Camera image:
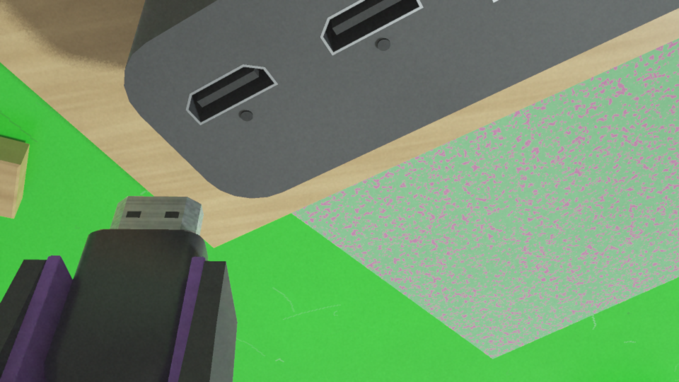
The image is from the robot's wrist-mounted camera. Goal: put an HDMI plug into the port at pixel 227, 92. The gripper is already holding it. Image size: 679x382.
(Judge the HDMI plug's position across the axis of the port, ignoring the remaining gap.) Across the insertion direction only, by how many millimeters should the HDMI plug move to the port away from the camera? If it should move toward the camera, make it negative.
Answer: -19.3 mm
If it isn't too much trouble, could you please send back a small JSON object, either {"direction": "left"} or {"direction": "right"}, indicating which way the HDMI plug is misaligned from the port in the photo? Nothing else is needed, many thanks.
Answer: {"direction": "left"}
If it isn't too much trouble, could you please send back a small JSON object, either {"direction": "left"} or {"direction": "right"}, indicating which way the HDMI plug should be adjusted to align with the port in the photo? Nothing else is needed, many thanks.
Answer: {"direction": "right"}
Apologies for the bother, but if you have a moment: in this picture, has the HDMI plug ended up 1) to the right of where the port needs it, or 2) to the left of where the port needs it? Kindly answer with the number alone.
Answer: 2
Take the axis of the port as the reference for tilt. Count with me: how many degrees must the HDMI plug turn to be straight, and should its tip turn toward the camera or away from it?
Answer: 3 degrees, away from the camera.
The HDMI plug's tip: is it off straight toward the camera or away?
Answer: Toward, by 3°.
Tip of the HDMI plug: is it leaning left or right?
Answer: Right.
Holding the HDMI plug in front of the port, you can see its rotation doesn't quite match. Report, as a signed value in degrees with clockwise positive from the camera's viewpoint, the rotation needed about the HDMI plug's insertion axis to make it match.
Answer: -30 degrees
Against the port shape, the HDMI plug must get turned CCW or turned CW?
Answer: CCW
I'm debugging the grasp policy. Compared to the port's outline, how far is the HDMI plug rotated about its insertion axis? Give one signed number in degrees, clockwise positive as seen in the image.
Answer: 30°
